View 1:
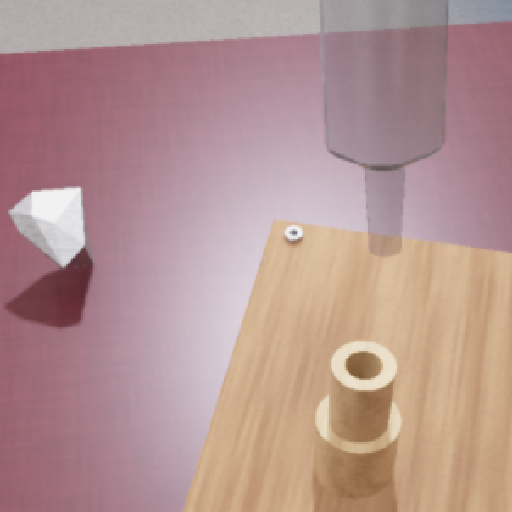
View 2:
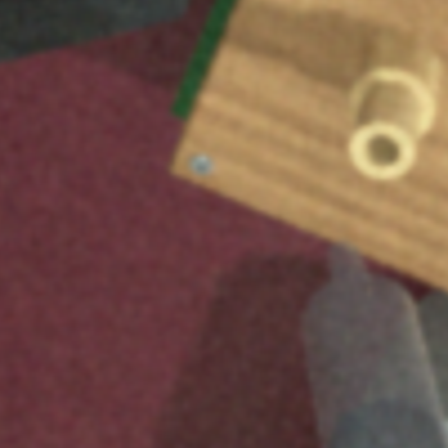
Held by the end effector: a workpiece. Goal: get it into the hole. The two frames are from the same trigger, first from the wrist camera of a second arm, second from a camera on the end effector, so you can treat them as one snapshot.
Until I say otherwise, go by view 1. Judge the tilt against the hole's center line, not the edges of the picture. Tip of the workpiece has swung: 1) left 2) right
2

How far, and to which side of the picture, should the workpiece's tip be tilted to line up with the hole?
6° to the left

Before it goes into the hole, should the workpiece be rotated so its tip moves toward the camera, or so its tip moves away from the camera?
It should be rotated so its tip moves away from the camera.

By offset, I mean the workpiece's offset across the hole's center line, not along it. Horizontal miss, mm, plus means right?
1.3 mm

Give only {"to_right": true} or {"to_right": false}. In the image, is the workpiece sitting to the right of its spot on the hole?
{"to_right": true}

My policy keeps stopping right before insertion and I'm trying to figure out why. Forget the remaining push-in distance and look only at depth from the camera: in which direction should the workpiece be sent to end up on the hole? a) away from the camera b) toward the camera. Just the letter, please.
a
